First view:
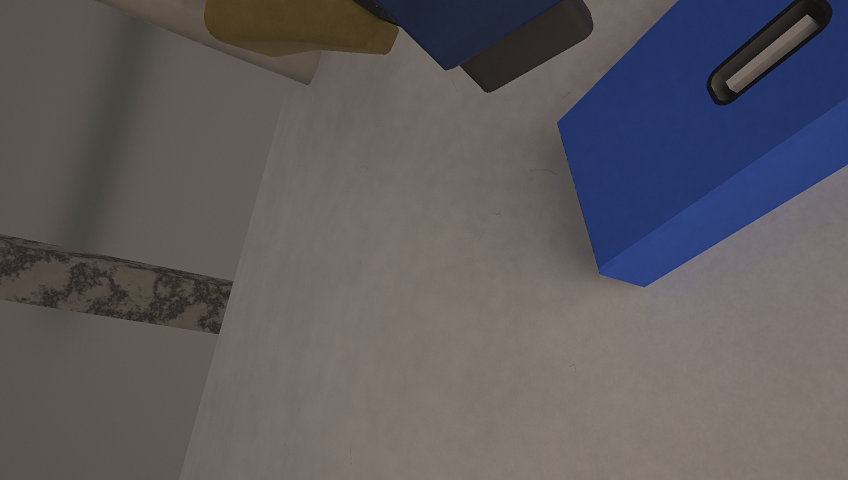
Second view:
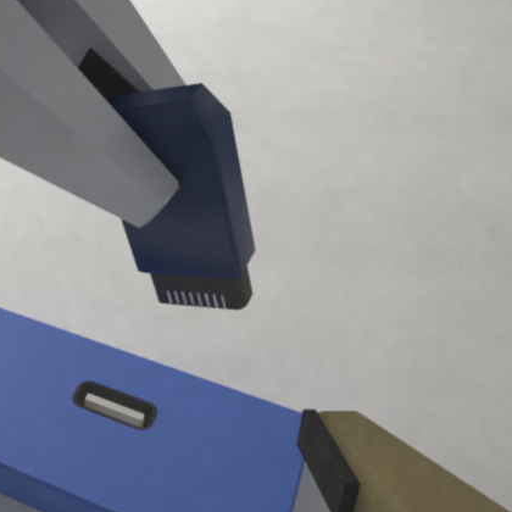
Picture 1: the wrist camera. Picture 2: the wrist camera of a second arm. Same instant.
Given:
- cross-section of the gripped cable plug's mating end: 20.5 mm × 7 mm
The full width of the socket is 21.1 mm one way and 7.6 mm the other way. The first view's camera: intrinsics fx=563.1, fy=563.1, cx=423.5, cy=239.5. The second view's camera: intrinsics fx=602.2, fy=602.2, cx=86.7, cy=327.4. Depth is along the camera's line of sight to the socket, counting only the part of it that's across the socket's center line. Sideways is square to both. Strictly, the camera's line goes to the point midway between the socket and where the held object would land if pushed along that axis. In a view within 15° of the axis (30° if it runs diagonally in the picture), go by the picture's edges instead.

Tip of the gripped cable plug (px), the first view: (534, 53)
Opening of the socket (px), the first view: (763, 51)
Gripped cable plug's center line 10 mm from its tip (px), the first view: (502, 12)
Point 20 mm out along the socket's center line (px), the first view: (692, 6)
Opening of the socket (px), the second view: (114, 404)
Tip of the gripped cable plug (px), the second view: (204, 297)
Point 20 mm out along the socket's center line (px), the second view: (117, 356)
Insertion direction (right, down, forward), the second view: [-0.01, 0.68, 0.73]
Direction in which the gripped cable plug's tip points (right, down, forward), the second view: [0.31, 0.75, 0.58]
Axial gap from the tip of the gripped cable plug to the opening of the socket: 42 mm
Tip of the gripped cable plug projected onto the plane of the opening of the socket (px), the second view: (180, 410)
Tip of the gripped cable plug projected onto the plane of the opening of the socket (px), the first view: (699, 133)
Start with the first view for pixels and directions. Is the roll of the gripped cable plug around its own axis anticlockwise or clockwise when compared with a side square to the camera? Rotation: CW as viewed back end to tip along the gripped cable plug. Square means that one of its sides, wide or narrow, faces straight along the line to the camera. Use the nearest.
Clockwise
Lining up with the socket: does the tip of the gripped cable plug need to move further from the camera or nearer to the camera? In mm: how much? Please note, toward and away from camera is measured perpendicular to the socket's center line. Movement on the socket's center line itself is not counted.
Nearer, 1 mm
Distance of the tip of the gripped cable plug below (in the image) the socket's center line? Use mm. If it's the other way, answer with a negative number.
18
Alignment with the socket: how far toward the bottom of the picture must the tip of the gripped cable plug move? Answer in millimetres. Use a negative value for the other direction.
-18
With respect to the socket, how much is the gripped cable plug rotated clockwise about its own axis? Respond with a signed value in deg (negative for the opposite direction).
5
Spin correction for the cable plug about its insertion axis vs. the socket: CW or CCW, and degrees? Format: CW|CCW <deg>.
CCW 5
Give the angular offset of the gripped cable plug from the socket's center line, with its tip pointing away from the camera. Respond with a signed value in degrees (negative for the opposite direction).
8
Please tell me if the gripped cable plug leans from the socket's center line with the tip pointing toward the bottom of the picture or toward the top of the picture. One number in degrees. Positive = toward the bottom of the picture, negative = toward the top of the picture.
19
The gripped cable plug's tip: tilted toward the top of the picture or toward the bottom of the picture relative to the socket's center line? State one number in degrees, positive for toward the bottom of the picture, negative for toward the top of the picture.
19
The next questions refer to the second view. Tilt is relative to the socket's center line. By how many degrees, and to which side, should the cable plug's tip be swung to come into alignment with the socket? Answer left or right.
20 degrees, left
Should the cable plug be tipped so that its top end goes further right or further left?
right
